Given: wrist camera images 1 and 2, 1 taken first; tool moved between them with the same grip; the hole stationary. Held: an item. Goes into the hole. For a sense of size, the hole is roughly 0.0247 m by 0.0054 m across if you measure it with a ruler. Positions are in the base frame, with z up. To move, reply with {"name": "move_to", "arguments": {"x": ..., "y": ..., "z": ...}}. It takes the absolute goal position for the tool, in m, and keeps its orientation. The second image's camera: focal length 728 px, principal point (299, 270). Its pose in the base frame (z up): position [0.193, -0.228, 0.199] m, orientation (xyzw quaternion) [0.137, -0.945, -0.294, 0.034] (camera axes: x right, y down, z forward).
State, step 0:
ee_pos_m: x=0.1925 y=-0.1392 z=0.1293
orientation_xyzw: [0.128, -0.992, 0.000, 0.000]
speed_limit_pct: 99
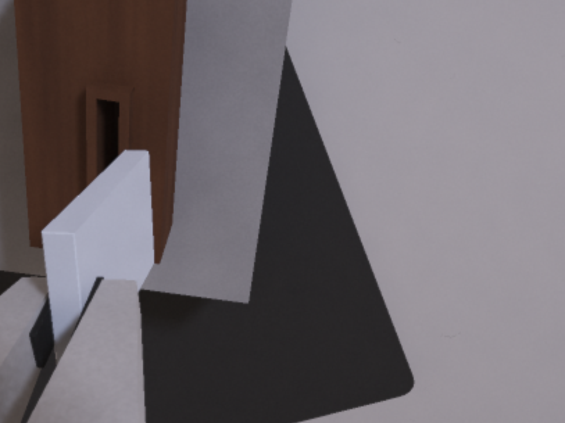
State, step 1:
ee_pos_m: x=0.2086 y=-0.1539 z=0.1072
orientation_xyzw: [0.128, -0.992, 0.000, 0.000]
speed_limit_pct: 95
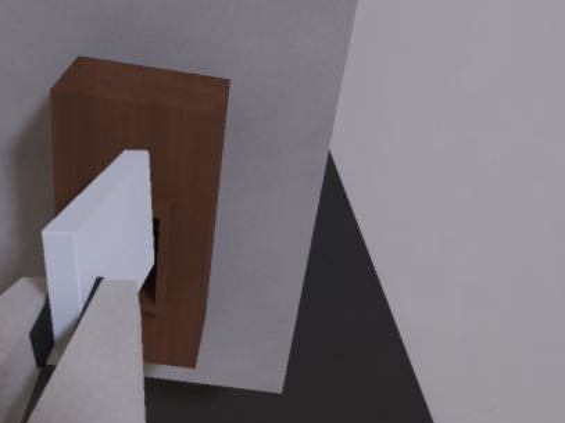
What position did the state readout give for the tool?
x=0.2086 y=-0.1539 z=0.1072
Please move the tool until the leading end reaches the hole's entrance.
{"name": "move_to", "arguments": {"x": 0.2061, "y": -0.1333, "z": 0.0968}}
